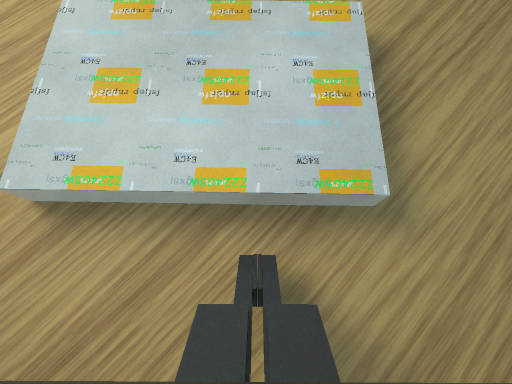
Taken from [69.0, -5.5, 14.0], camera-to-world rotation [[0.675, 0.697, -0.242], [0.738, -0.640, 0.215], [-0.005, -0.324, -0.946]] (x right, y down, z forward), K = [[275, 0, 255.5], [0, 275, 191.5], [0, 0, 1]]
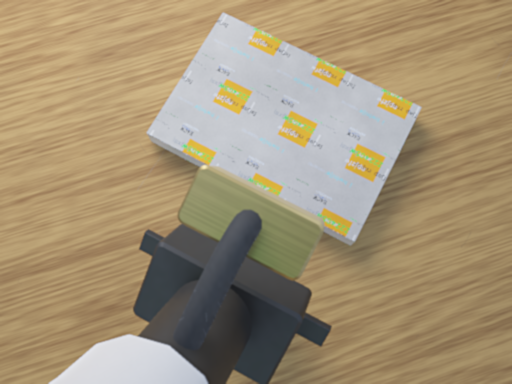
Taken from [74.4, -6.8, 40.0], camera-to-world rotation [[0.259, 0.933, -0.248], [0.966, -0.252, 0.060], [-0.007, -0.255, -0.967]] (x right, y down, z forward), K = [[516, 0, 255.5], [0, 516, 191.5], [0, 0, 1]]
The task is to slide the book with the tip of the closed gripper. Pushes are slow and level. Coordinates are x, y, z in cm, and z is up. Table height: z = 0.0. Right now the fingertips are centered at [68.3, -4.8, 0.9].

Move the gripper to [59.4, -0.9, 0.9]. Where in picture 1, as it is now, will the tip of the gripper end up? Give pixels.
[203, 96]

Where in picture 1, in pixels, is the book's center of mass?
[206, 95]

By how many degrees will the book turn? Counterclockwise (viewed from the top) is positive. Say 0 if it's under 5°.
0

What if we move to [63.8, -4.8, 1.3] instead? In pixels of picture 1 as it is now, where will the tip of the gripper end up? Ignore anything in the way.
[195, 191]

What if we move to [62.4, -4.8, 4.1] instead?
[158, 144]

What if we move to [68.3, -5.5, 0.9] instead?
[247, 272]

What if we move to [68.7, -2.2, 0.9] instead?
[304, 231]
